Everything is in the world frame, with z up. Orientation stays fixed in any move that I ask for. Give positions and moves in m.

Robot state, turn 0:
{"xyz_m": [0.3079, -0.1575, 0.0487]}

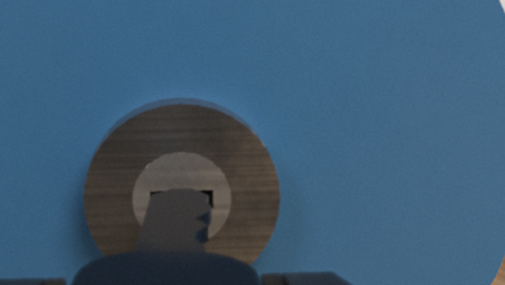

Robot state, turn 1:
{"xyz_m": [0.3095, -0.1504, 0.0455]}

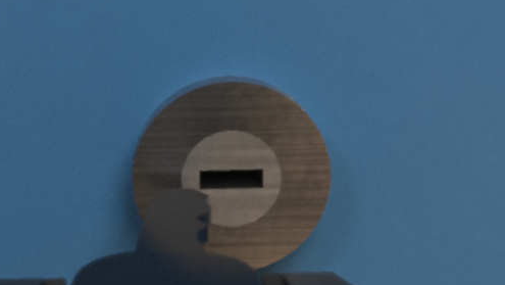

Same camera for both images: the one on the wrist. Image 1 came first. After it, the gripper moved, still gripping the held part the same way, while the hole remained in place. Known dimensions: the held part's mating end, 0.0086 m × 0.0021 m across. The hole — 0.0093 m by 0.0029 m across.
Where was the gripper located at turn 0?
[0.3079, -0.1575, 0.0487]
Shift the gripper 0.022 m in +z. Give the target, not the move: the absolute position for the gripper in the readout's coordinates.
[0.3095, -0.1504, 0.0675]
